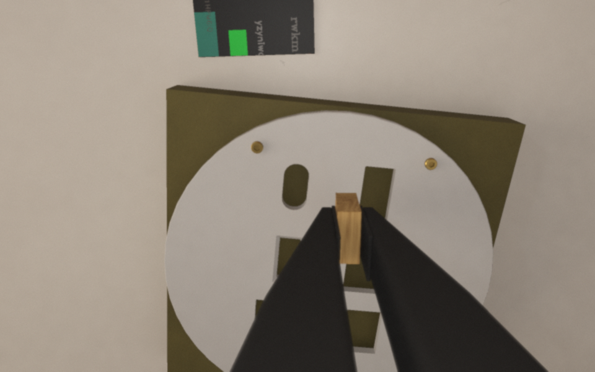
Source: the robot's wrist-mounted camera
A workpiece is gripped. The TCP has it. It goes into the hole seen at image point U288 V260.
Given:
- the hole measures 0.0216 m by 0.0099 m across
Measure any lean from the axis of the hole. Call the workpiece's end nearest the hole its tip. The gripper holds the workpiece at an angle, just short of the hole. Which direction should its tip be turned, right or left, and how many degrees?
Left, 2 degrees
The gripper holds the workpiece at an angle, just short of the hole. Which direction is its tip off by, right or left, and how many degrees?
Right, 2 degrees
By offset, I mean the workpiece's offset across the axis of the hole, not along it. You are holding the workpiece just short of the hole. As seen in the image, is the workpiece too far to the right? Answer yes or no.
Yes
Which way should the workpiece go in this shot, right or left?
It should go left.
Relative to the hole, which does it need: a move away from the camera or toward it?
away
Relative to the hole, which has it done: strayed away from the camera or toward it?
toward
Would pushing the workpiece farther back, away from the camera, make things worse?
No
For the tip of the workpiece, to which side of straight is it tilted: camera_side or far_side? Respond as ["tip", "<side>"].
["tip", "far_side"]
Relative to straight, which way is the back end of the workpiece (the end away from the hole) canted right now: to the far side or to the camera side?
Camera side
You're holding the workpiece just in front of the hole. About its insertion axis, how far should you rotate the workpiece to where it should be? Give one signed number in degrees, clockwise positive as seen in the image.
+6°
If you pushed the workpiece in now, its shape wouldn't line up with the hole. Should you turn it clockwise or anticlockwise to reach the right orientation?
Turn it clockwise.
